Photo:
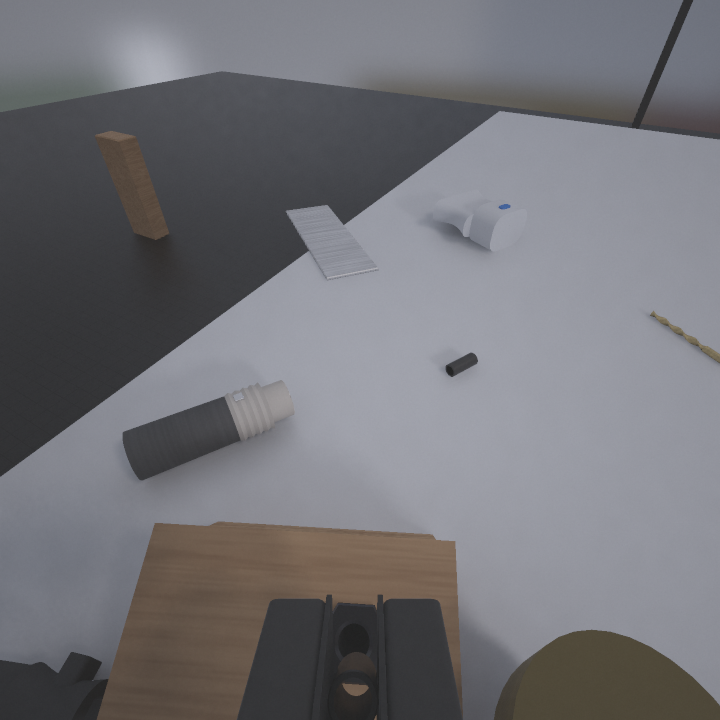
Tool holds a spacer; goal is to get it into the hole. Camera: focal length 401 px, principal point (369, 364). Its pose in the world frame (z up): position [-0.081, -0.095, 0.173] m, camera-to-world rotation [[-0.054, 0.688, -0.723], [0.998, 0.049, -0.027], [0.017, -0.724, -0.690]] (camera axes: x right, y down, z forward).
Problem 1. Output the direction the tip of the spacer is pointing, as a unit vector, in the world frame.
[-0.30, 0.00, -0.95]

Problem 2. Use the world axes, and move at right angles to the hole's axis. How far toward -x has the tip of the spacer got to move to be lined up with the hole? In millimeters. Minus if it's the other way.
2.1

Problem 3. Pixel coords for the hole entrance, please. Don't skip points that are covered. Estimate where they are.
(353, 642)

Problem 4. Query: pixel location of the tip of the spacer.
(356, 676)

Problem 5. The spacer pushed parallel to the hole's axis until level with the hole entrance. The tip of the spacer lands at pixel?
(359, 655)

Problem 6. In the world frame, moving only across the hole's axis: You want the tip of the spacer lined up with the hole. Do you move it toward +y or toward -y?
-y

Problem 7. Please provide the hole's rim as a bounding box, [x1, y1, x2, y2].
[337, 623, 369, 662]

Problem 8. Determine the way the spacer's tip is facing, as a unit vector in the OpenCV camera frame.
[0.00, 0.48, 0.88]

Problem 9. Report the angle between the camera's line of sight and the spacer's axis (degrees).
9.1°

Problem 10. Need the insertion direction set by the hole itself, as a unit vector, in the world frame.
[-0.30, 0.00, -0.95]

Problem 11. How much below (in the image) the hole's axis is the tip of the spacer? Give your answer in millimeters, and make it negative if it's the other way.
2.2

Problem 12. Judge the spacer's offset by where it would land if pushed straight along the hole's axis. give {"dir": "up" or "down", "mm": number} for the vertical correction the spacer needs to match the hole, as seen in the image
{"dir": "up", "mm": 2.2}

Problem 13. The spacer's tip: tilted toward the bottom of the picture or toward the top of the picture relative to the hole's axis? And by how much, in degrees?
0.0°

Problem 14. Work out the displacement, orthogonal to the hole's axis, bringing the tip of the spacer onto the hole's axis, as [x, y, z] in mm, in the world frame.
[-2.1, -1.4, 0.6]

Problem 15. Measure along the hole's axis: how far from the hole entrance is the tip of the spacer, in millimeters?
Unclear from nearly end-on: about 22 to 33 mm. A side view would settle it.

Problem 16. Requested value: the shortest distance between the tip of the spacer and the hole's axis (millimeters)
2.6 mm
